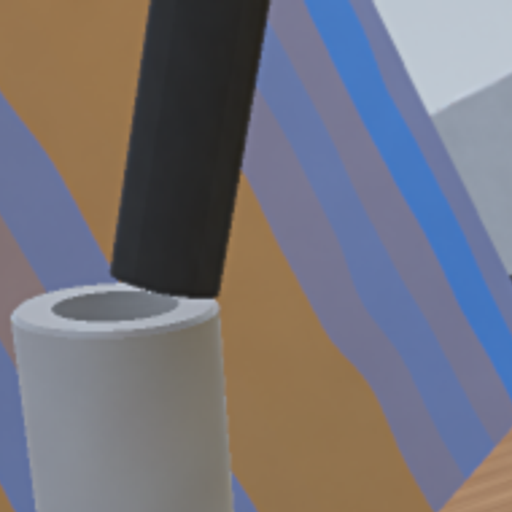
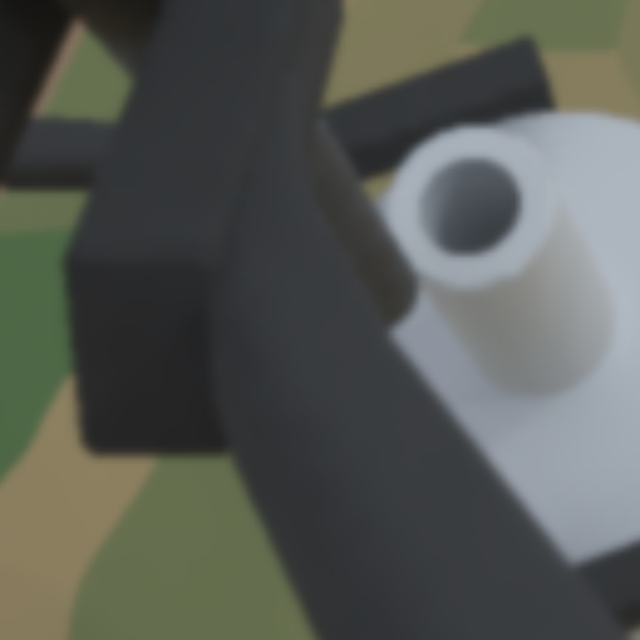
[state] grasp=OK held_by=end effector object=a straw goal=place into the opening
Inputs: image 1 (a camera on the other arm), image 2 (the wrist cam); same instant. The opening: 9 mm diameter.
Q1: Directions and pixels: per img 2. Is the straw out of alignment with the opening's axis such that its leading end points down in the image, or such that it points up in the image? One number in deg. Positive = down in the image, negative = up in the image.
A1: -11.2

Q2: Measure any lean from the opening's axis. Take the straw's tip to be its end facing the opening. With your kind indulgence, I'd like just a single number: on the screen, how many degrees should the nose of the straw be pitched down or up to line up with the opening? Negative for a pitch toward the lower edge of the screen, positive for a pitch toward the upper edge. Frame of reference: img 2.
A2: -11.2°

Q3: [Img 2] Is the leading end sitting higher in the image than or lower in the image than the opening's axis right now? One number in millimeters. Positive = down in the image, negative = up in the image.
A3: 8.1

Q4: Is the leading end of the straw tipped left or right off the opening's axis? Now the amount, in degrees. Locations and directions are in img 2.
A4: Left, 8.1°

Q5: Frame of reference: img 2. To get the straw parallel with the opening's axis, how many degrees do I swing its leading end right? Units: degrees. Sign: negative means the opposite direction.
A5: 8.1

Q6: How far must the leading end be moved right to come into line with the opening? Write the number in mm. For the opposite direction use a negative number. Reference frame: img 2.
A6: 6.8

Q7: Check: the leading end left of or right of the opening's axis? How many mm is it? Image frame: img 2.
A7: Left, 6.8 mm
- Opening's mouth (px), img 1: [115, 305]
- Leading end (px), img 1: [165, 283]
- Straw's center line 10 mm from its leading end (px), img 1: [190, 126]
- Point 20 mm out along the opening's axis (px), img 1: [85, 4]
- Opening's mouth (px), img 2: [469, 206]
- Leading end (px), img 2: [376, 288]
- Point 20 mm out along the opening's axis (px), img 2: [415, 117]
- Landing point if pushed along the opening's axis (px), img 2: [387, 303]
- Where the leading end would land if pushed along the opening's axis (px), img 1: [169, 340]
